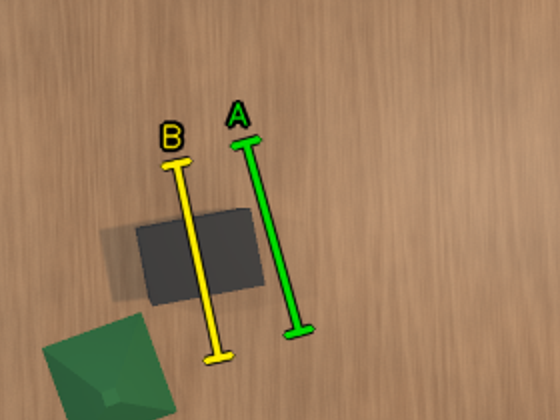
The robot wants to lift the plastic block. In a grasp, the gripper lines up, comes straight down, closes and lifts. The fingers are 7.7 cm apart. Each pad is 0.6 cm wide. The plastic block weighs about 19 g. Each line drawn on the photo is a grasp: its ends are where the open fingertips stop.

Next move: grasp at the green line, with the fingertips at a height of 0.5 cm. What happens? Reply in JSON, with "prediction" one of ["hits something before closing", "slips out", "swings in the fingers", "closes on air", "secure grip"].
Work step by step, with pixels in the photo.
Open fingertips: (245, 142) and (299, 332)
Way in: clear.
Between the pads: nothing. They close 0.5 cm to the side of it.
Answer: {"prediction": "closes on air"}
